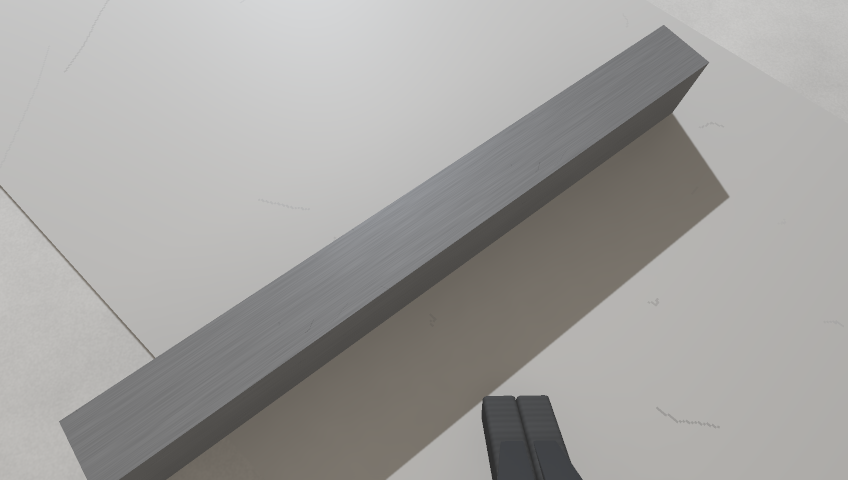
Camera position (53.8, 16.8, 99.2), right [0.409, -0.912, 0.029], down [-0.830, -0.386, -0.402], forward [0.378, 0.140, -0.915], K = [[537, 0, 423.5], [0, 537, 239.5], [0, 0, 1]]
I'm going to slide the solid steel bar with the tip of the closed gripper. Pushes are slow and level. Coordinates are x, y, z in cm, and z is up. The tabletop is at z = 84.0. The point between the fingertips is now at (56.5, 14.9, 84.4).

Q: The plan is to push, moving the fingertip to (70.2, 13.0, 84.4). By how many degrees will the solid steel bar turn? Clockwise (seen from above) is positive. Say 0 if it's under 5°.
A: 0

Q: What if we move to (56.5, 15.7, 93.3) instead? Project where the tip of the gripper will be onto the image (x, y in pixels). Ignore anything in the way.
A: (591, 289)

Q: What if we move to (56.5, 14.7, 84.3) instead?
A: (519, 409)
